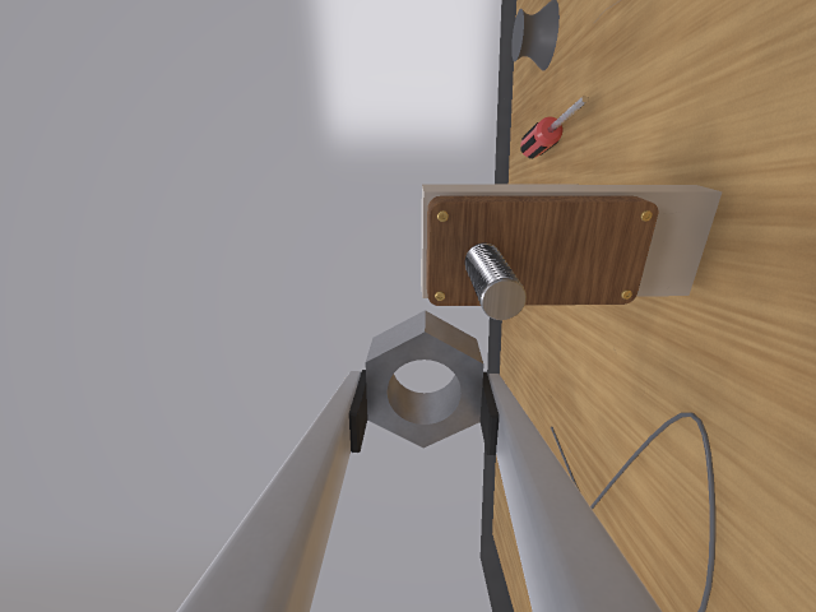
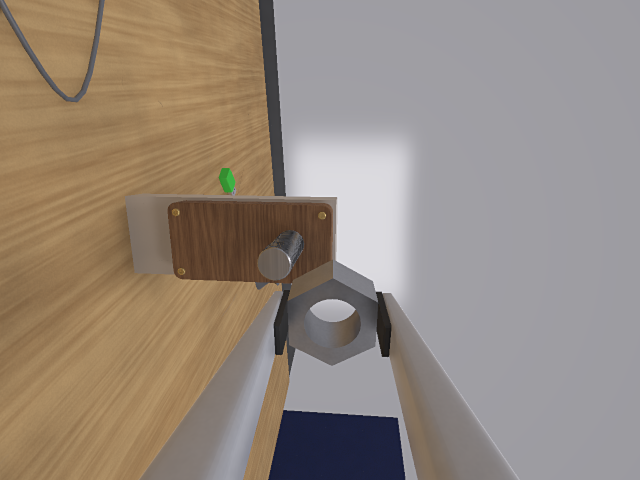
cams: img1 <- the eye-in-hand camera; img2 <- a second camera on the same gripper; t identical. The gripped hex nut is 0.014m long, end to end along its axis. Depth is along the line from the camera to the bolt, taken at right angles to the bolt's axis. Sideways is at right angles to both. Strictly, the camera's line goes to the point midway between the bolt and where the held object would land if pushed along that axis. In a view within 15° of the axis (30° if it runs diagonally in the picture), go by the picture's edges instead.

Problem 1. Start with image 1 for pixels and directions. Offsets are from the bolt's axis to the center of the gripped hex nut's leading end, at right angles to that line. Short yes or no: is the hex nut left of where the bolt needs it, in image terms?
Yes
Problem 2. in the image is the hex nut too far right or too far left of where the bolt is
too far left
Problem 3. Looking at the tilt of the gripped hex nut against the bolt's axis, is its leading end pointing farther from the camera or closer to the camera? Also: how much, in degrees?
farther, 7.1°
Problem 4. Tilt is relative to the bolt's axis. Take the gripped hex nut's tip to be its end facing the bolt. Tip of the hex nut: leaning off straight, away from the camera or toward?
Away
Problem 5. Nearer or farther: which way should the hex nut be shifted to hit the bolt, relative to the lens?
Farther
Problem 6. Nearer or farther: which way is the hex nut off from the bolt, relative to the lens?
Nearer
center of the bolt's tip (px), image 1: x=503, y=300
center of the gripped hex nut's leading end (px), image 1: x=424, y=364
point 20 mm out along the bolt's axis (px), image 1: x=519, y=329
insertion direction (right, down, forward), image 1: [-0.04, -0.44, 0.90]
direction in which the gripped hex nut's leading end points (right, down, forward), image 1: [0.02, -0.33, 0.94]
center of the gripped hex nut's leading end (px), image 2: x=332, y=300
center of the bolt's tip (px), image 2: x=273, y=264
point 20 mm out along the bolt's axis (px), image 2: x=261, y=279
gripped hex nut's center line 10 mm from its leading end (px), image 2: x=332, y=317
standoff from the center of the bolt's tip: 0.0372 m
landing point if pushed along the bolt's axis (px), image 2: x=337, y=266
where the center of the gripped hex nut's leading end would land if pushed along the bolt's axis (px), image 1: x=419, y=302
